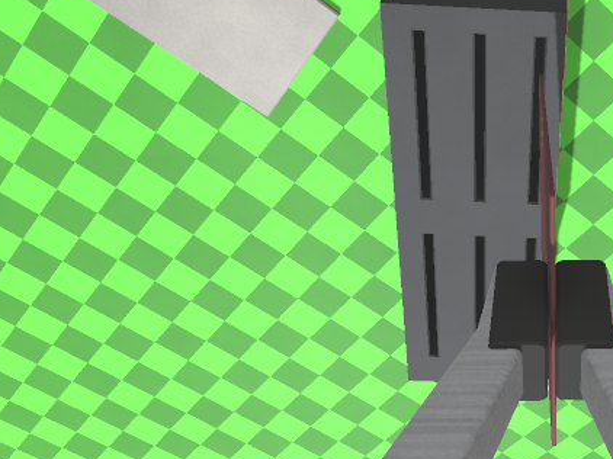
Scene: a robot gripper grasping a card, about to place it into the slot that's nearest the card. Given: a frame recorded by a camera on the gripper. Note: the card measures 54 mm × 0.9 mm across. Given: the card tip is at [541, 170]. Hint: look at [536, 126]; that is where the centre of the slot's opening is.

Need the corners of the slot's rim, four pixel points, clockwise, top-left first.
[535, 37], [546, 38], [537, 203], [528, 202]

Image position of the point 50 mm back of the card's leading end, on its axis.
[547, 247]

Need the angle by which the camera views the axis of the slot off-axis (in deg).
27°

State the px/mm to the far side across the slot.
2.9

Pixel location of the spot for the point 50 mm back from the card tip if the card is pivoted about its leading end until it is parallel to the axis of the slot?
[540, 280]

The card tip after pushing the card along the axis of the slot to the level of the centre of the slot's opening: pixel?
[542, 128]

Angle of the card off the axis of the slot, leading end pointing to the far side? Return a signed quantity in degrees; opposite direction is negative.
10

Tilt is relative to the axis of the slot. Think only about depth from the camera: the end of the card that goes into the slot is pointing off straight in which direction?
Away from the camera

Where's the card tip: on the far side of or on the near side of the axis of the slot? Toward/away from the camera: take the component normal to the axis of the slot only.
far side

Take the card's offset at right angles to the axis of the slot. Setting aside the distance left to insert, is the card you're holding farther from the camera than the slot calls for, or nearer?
Farther

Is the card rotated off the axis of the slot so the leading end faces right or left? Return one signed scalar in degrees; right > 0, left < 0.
-2

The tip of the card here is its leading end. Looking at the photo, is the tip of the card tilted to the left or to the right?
To the left.

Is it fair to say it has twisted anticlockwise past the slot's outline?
Yes

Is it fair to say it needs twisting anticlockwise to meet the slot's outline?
No

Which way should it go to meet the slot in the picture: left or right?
Left

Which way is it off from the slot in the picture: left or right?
Right
